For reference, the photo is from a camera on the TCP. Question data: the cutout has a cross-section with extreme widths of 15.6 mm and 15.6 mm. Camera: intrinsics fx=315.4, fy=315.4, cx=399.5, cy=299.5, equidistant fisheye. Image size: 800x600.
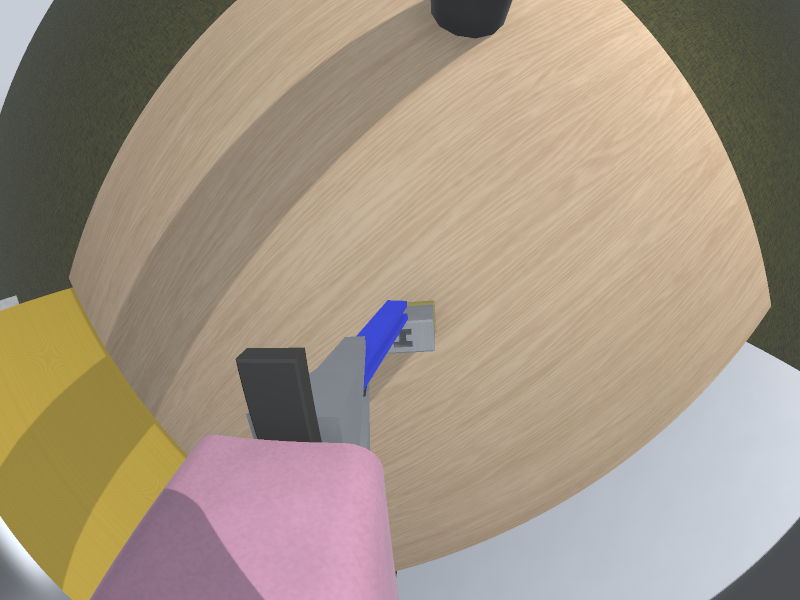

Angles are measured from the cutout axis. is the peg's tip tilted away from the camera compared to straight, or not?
no

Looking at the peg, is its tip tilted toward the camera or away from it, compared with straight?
toward

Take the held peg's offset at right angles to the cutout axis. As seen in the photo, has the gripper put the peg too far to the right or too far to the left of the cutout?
It has put it too far to the left.

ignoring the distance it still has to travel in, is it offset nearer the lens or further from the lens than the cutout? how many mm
nearer the lens, 24.0 mm

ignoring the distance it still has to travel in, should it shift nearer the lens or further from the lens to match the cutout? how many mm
further from the lens, 24.0 mm

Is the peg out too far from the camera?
No

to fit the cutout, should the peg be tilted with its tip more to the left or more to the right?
left
